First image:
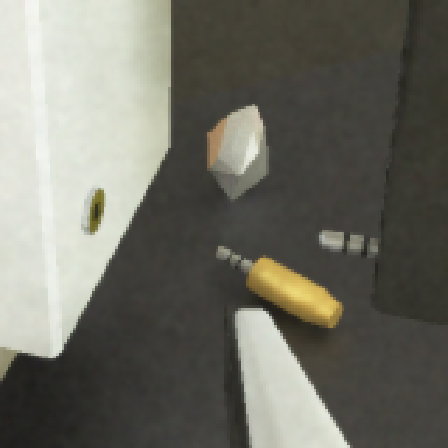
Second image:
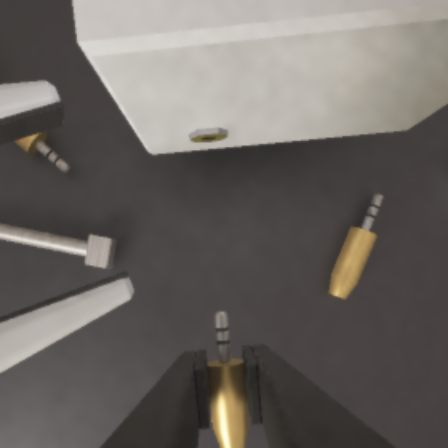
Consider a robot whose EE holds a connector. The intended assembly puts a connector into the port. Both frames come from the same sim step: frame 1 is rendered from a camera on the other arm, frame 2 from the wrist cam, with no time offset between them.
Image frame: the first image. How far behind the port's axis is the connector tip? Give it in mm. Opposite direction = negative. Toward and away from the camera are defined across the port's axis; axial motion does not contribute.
-2.7
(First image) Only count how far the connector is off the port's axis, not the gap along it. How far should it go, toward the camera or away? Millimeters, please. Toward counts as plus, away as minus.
-2.7 mm
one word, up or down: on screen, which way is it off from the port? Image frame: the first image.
up
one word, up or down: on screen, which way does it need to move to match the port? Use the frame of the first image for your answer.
down
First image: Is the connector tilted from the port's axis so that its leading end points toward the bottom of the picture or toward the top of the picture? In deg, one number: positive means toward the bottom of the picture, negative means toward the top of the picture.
+1
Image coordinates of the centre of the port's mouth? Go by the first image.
(96, 211)
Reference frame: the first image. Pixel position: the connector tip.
(320, 238)
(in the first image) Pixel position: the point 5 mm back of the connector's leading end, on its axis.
(347, 243)
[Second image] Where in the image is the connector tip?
(220, 311)
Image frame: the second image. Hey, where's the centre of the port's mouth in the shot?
(208, 138)
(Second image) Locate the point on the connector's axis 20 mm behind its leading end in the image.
(227, 383)
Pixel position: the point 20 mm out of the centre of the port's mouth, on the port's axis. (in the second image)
(214, 217)
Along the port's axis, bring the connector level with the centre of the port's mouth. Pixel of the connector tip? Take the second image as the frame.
(207, 134)
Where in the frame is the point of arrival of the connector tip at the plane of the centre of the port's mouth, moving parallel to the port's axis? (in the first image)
(95, 196)
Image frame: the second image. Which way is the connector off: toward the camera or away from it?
Toward the camera, 4.0 mm.
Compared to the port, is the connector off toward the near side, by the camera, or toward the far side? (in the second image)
Toward the near side, 4.0 mm.
